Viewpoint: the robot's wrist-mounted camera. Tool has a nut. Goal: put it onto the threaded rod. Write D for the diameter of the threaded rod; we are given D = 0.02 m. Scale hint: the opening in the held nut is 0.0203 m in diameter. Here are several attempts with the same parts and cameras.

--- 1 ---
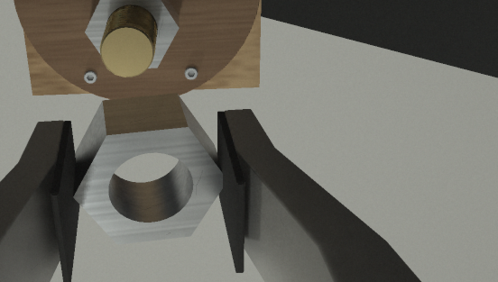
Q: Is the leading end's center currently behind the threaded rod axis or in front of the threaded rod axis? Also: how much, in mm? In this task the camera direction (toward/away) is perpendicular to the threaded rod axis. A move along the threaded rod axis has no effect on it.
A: Behind, 1 mm
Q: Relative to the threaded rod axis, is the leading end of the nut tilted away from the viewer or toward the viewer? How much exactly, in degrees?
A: Toward, 4°
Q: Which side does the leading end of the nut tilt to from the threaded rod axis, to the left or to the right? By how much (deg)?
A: Left, 10°

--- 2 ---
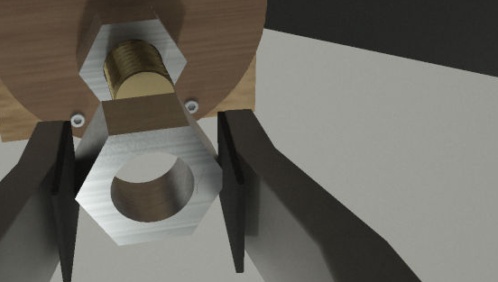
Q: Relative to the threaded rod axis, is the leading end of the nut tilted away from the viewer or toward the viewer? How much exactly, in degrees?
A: Toward, 4°

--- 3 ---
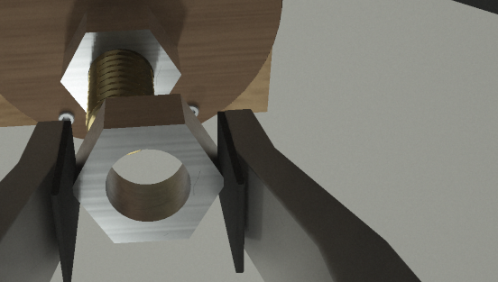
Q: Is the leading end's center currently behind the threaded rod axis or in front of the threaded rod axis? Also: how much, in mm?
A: 0 mm
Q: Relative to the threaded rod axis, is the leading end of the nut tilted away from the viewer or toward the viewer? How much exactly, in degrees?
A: Away, 8°
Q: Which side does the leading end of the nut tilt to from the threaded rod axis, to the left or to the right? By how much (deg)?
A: Right, 1°

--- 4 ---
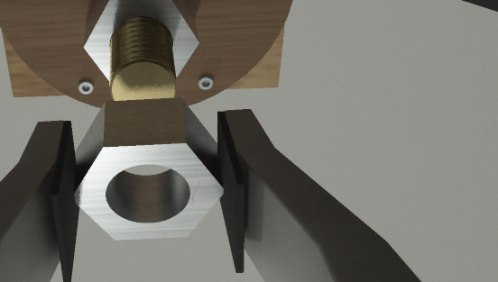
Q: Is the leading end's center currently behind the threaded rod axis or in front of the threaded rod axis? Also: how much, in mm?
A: Behind, 2 mm
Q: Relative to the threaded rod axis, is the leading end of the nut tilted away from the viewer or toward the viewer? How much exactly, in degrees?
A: Toward, 5°
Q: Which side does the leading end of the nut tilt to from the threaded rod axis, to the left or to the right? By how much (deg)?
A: Right, 1°

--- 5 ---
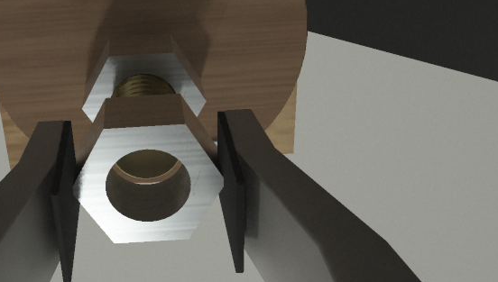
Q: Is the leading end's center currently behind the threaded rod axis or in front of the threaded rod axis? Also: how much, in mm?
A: 0 mm
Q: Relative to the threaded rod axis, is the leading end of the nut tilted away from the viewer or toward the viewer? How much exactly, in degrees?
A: 0°
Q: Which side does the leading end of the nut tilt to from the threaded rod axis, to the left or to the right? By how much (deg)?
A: 0°

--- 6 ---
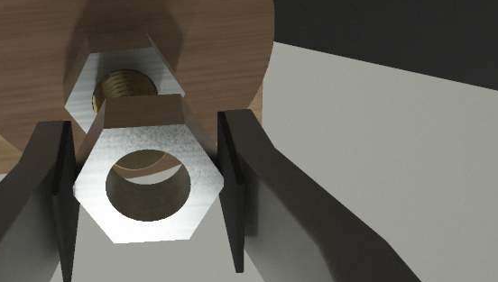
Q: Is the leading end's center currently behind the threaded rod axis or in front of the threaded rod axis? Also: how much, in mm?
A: Behind, 1 mm
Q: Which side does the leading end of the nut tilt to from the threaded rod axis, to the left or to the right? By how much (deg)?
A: Right, 7°

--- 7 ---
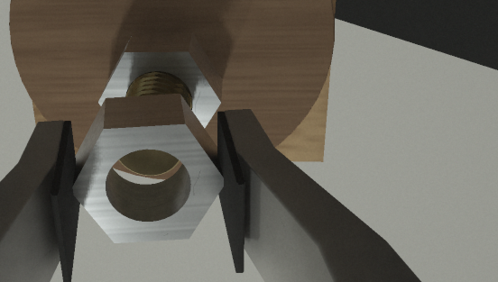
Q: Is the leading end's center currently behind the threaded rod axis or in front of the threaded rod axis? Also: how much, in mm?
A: 0 mm
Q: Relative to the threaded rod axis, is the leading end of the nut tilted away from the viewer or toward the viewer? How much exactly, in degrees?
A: Away, 2°
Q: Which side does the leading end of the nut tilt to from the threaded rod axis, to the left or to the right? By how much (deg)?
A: Left, 8°
